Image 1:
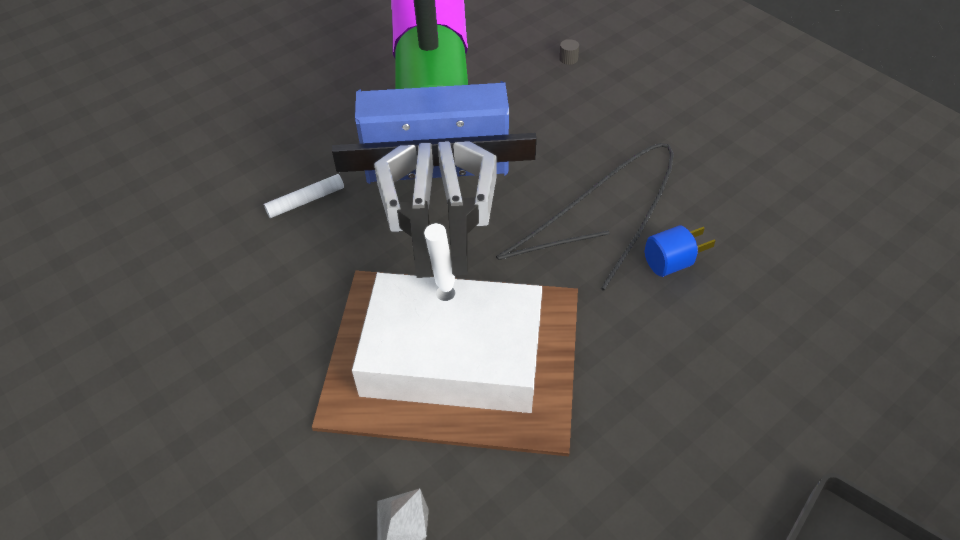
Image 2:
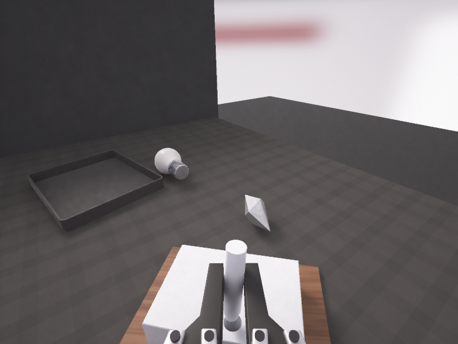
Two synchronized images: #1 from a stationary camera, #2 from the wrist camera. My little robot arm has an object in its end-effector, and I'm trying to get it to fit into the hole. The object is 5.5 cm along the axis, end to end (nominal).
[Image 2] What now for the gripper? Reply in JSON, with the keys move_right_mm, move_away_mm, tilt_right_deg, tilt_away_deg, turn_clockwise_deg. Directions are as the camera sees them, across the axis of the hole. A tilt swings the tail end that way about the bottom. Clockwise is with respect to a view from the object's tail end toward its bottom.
{"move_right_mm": 0.8, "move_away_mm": 0.0, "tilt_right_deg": -4, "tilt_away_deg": -5, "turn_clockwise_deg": 0}
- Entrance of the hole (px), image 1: (445, 293)
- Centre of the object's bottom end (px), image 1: (446, 286)
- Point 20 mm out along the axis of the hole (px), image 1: (443, 272)
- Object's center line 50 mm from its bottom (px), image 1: (436, 237)
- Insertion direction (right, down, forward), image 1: [0.02, 0.63, 0.78]
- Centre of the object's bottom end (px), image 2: (231, 315)
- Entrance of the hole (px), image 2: (232, 322)
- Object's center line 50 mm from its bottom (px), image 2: (235, 254)
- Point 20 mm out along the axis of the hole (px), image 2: (232, 302)
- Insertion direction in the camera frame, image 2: [0.02, 0.89, 0.46]
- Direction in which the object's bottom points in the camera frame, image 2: [-0.05, 0.92, 0.38]
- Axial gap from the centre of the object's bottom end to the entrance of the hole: 6.9 mm
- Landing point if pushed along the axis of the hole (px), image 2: (231, 322)
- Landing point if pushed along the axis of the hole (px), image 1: (446, 293)
